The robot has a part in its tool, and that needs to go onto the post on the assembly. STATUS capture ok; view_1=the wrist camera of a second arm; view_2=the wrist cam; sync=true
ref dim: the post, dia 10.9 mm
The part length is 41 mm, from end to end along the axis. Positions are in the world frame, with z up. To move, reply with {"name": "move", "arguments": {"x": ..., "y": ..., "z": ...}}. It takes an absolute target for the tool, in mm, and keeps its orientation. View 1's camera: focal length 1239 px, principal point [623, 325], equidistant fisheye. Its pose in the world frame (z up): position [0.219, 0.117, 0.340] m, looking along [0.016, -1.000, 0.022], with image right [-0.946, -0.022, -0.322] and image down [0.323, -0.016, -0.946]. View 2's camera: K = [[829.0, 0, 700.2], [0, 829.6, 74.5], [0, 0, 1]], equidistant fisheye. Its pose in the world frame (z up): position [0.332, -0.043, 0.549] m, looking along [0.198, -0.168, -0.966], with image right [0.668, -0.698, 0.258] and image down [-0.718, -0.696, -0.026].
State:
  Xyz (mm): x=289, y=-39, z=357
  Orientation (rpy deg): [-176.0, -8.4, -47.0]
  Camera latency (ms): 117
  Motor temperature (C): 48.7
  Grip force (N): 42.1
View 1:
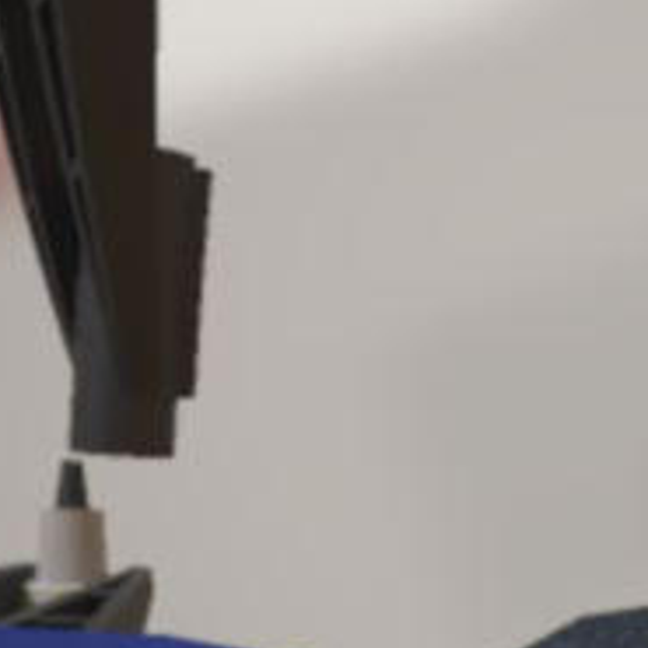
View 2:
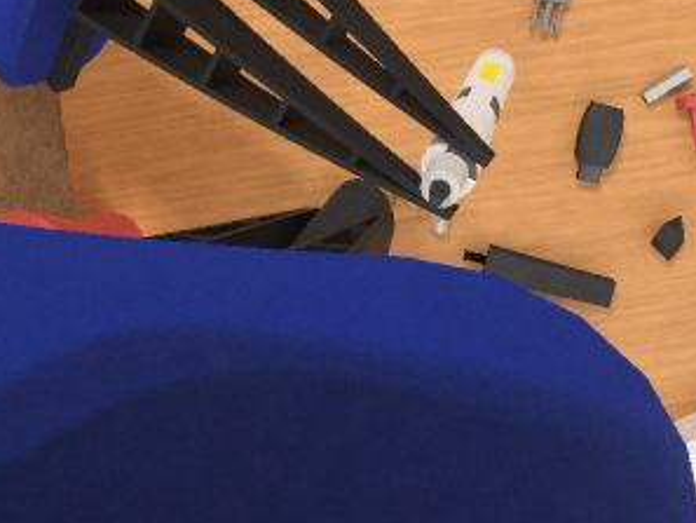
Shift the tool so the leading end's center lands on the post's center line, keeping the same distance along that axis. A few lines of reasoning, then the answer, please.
Now at x=289, y=-39, z=357
Move by x=13, y=-12, z=3
x: 289 + 13 = 302
y: -39 - 12 = -51
z: 357 + 3 = 360
Answer: {"name": "move", "arguments": {"x": 302, "y": -51, "z": 360}}
